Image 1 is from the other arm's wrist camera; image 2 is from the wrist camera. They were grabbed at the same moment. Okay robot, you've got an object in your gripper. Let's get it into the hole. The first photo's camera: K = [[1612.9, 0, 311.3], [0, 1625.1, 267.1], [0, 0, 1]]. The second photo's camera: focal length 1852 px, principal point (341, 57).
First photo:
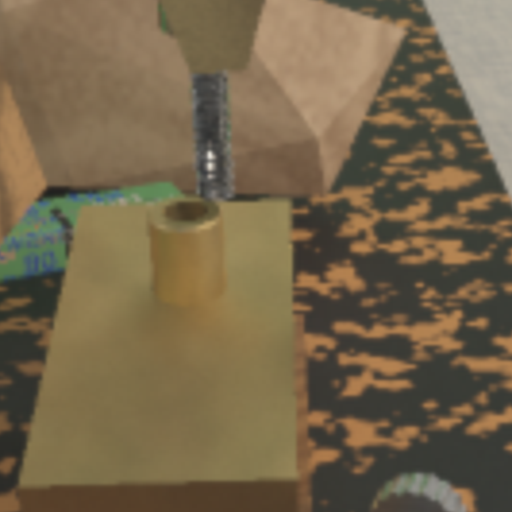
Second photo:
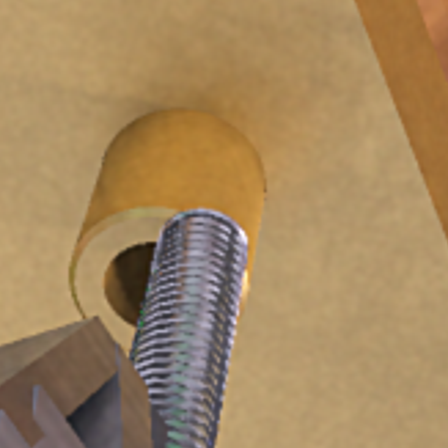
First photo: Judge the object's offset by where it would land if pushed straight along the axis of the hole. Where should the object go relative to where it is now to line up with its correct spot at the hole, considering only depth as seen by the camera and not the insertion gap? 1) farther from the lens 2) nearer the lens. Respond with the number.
2

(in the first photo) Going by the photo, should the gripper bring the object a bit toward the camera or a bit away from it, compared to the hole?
A bit toward the camera, 2.3 mm.

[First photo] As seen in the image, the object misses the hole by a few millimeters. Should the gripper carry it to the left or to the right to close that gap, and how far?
To the left, 4.1 mm

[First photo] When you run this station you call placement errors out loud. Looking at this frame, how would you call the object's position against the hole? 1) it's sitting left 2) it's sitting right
2
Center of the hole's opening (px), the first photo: (185, 211)
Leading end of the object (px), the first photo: (215, 193)
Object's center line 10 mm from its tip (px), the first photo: (211, 124)
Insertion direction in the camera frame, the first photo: [0.02, 0.87, 0.49]
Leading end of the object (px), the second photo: (204, 244)
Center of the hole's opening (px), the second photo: (157, 288)
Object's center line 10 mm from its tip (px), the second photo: (180, 356)
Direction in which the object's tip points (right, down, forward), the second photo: [0.05, -0.46, 0.89]
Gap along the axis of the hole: 1.2 mm
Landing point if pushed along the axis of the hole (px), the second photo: (206, 232)
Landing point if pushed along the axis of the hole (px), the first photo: (215, 201)
